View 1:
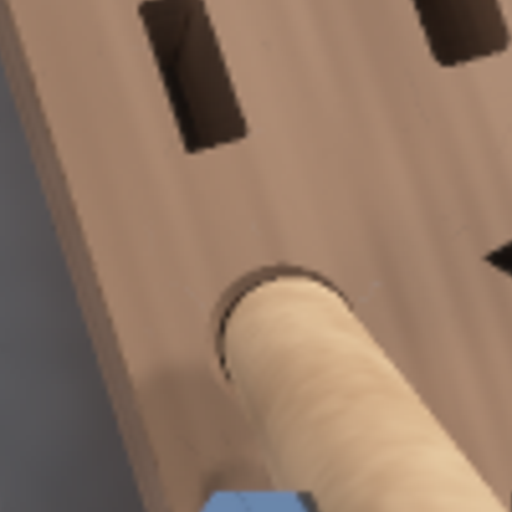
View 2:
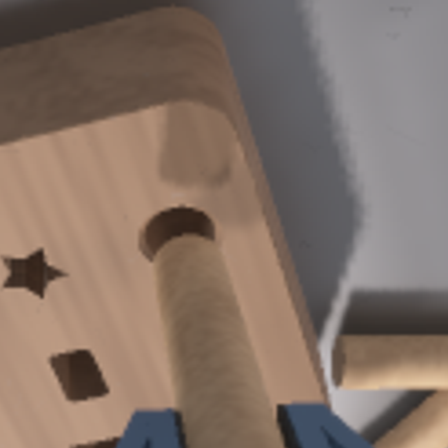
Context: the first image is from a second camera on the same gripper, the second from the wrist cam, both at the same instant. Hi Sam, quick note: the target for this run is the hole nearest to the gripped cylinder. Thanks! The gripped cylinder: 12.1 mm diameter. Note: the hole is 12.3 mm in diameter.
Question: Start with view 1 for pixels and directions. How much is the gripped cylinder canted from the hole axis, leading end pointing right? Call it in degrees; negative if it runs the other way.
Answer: +0.7
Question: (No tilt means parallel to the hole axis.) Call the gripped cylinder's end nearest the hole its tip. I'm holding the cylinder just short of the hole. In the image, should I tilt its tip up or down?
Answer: Down
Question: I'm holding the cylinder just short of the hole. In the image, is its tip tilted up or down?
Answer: Up
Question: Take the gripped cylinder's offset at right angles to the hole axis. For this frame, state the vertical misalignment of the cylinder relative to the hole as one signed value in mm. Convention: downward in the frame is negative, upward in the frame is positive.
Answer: -1 mm
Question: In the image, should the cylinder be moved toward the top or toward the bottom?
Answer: Top
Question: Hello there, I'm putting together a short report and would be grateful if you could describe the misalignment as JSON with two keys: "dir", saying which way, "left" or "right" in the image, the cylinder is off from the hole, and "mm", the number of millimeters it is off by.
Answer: {"dir": "left", "mm": 1}
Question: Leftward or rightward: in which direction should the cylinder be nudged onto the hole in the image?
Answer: Rightward
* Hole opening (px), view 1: (284,342)
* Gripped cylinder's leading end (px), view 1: (290,345)
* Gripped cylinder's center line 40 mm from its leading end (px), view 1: (365,474)
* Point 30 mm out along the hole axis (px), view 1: (337,299)
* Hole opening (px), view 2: (180,238)
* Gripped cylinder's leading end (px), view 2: (188,268)
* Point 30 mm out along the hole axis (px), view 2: (192,359)
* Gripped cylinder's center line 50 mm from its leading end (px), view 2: (222,407)
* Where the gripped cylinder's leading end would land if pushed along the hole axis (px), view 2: (185,232)
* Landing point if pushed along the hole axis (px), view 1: (276,356)
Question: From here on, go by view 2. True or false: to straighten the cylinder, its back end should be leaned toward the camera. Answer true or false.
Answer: false
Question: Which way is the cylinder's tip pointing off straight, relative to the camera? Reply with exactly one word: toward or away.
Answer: away
